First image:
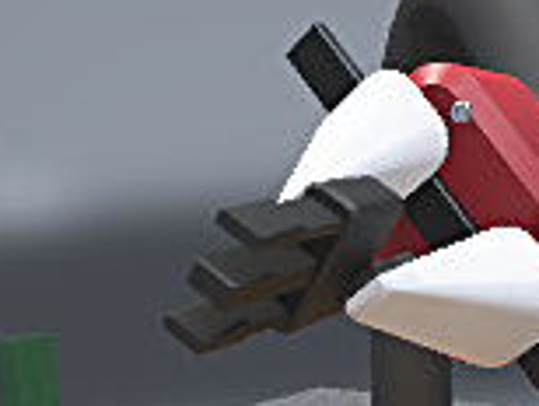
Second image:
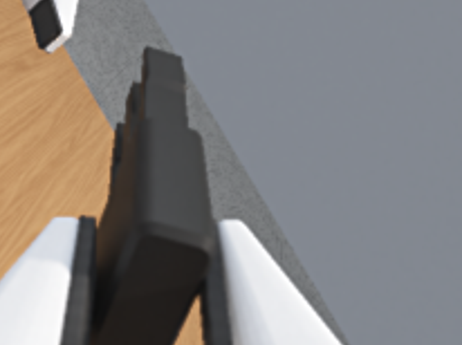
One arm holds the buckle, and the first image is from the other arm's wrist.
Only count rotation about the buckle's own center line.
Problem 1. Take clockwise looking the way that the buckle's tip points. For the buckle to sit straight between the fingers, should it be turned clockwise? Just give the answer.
no

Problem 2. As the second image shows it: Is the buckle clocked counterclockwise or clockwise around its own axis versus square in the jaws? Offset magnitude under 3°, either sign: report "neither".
clockwise

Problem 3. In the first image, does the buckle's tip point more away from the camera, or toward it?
toward

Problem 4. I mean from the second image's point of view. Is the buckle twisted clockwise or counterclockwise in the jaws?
clockwise

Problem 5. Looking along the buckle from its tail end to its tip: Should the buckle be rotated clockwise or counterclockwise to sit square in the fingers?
counterclockwise
